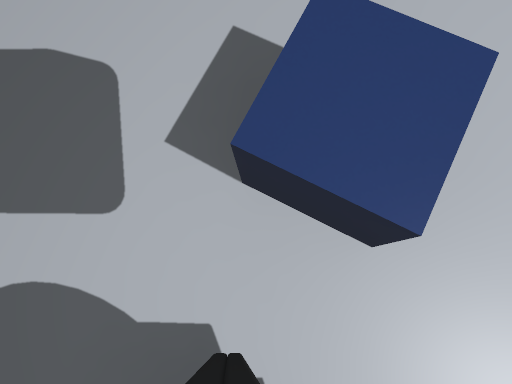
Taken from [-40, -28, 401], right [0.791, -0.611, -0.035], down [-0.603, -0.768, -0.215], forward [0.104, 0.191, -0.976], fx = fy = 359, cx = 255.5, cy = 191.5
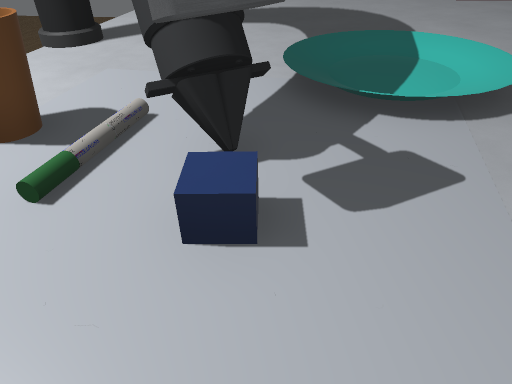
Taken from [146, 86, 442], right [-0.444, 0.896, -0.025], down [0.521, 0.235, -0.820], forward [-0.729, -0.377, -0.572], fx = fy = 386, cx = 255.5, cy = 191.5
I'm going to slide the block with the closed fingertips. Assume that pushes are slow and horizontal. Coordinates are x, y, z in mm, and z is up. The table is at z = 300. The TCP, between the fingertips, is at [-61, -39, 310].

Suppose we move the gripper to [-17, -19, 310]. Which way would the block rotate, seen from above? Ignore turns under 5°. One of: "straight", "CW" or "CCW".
straight

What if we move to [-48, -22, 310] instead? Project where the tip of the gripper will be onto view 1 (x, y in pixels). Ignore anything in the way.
[228, 274]
